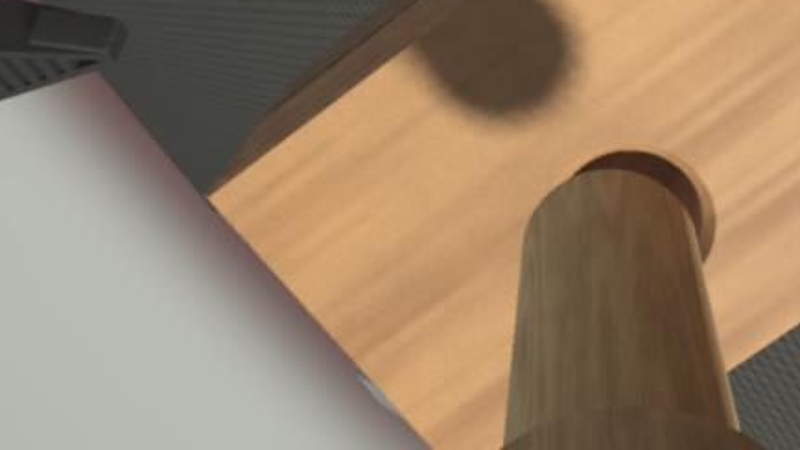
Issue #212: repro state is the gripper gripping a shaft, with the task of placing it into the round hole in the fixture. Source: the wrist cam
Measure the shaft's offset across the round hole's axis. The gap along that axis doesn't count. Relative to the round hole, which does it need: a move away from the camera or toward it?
away
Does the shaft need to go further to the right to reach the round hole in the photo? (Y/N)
Y
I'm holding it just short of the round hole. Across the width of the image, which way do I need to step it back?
To the right.
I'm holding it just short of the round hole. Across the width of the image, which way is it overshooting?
To the left.
